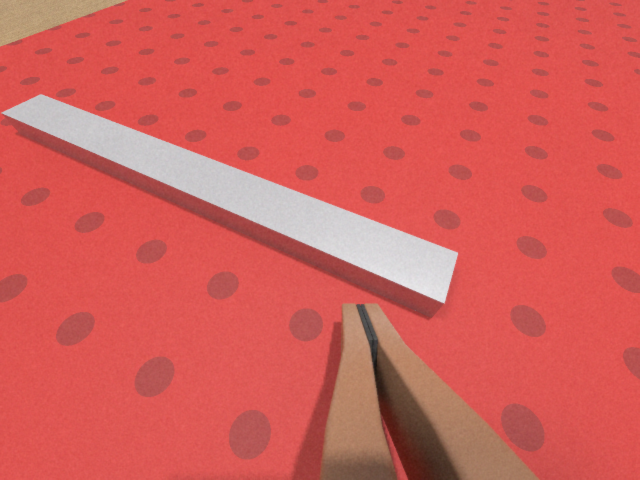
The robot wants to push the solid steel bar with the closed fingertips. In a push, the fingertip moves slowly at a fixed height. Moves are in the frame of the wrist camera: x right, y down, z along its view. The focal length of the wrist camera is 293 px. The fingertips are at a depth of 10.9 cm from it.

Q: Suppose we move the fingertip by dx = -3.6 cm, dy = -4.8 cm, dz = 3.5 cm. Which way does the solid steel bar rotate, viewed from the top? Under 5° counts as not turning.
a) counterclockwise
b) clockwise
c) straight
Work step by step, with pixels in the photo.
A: The push goes from (359, 328) to (275, 209).
In the photo, it goes mostly up.
The center of mass is at (191, 180).
The push's line passes right of the center of mass.
Pushing up, right of the center of mass, turns it counterclockwise.
Answer: a
